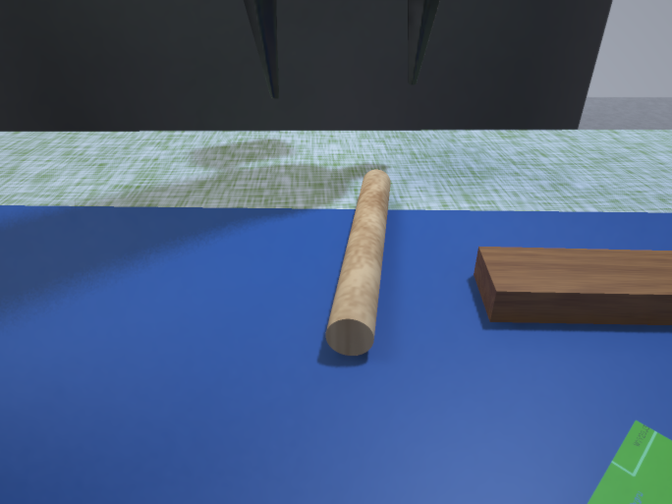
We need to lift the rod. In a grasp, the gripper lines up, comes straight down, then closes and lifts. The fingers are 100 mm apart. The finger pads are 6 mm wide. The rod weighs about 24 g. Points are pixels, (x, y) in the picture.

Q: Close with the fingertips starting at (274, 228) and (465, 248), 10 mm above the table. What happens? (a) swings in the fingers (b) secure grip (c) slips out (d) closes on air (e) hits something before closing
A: b
